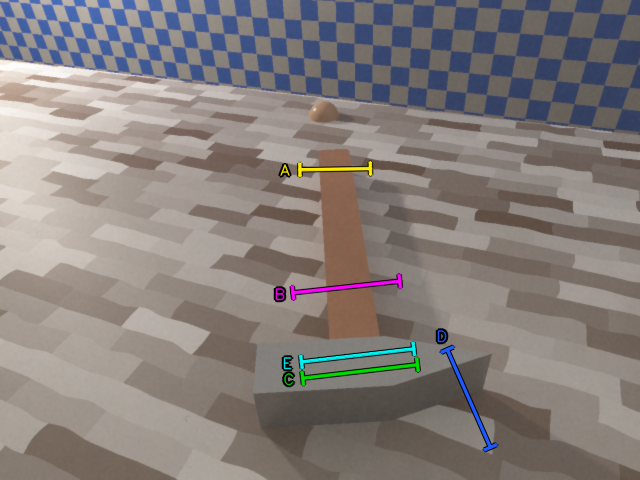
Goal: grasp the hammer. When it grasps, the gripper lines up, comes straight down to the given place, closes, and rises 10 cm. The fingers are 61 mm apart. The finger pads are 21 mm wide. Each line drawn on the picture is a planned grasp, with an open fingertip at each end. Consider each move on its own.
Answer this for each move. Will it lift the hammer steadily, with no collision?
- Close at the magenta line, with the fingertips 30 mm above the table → No
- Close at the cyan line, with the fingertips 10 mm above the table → No
